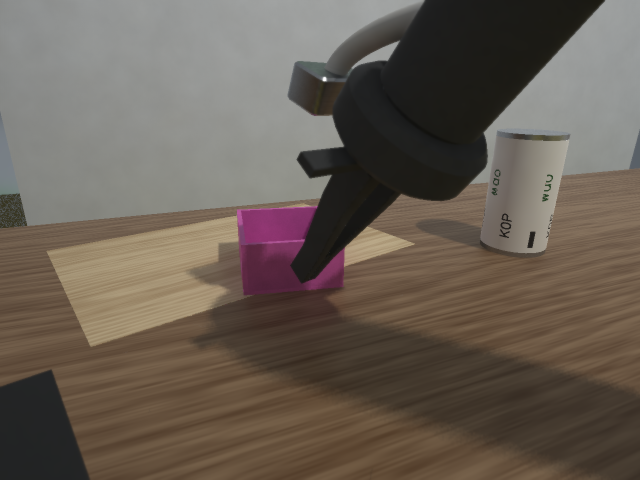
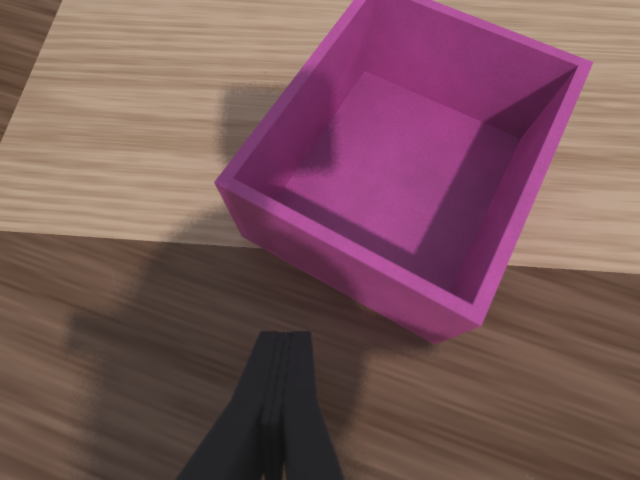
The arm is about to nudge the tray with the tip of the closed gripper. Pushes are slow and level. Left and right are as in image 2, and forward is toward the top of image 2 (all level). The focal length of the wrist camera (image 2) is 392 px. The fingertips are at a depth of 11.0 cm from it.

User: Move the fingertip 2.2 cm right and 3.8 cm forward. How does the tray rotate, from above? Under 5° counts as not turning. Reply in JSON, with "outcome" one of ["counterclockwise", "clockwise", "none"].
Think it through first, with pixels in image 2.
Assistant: The push goes from (286, 357) to (359, 231).
In image 2, it goes mostly up.
The center of mass is at (399, 164). Projected to the push's height, it's at (408, 141).
The push's line passes through the center of mass.
Pushing up, through the center of mass, slides it with almost no turn.
Answer: {"outcome": "none"}

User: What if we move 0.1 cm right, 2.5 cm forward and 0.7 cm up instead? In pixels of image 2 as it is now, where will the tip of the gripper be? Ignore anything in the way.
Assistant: (291, 266)

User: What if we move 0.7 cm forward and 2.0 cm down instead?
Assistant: (291, 339)

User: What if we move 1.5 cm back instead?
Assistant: (284, 416)

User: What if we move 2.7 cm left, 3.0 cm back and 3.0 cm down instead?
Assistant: (209, 461)

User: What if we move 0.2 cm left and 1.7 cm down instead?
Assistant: (284, 361)

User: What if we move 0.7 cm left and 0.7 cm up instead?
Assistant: (256, 355)

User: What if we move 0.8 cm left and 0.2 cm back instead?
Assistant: (257, 366)
